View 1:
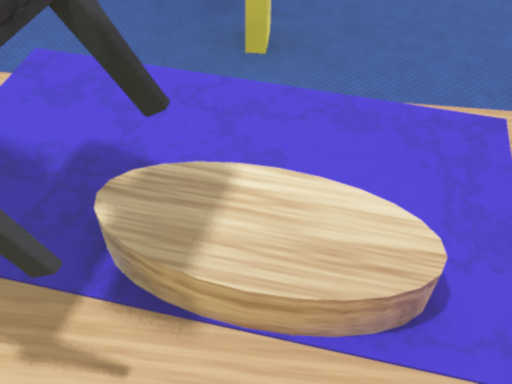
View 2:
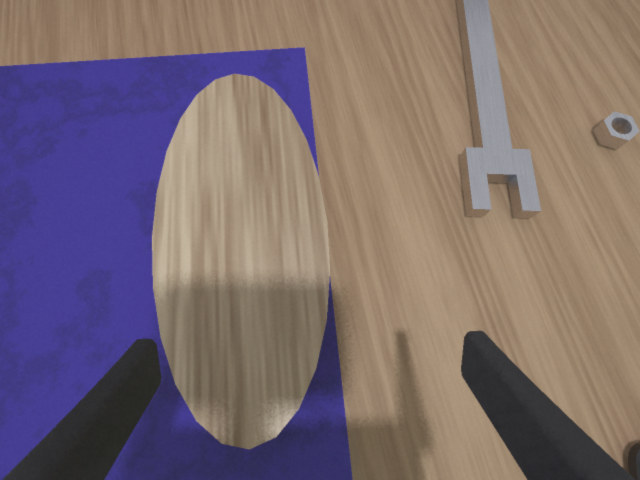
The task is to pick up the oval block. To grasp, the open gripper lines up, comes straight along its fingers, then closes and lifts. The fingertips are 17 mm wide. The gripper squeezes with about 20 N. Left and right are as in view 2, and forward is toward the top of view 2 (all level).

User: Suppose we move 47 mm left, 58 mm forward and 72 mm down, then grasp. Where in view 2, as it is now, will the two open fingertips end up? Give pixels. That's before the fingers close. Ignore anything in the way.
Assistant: (137, 252) and (314, 249)

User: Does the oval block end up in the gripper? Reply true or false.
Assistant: false

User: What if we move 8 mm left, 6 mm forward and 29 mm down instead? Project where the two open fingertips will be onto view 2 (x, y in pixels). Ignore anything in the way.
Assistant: (169, 346) and (414, 340)
